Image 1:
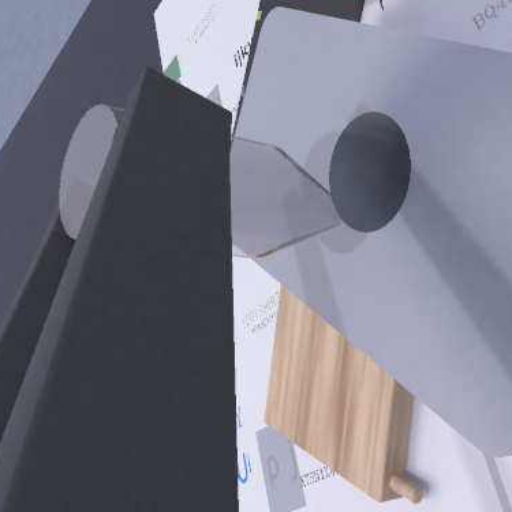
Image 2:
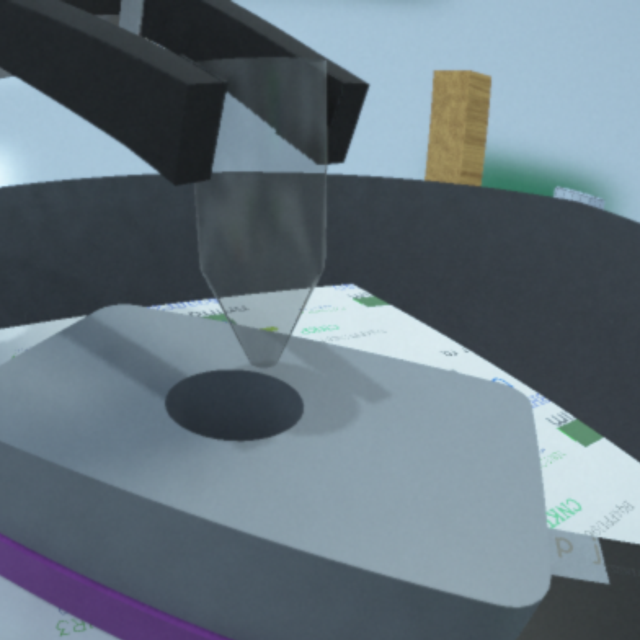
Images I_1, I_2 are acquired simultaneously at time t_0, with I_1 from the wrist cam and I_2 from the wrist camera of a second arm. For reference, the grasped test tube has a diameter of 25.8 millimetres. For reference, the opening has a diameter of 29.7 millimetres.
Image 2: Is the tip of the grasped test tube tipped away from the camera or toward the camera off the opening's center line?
Away
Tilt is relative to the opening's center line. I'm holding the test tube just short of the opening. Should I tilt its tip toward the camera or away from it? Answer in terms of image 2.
Toward the camera.
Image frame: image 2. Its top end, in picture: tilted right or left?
left
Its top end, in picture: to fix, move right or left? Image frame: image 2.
right
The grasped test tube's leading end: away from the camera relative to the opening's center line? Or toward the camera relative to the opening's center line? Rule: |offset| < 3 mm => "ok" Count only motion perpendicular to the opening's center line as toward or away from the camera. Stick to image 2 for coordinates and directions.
Away
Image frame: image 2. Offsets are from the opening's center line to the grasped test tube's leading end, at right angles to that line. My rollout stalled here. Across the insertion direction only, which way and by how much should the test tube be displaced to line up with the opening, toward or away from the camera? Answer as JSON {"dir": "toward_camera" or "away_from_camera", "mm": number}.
{"dir": "toward_camera", "mm": 10.6}
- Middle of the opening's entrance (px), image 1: (367, 171)
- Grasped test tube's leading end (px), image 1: (335, 213)
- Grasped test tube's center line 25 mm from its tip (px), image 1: (253, 199)
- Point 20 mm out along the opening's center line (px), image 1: (301, 162)
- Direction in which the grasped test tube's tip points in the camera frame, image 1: [0.77, 0.21, 0.60]
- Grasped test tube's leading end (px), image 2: (263, 360)
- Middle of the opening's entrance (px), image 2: (234, 401)
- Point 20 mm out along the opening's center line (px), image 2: (238, 313)
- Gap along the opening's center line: 4.8 mm
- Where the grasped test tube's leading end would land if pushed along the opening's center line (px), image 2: (262, 379)
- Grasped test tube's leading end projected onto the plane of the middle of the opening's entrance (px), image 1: (350, 214)
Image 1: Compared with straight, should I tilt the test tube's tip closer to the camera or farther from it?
Closer to the camera.
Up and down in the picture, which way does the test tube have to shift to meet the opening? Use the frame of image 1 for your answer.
Up
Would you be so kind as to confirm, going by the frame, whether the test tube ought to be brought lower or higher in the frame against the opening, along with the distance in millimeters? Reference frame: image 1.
Higher, 11.1 mm
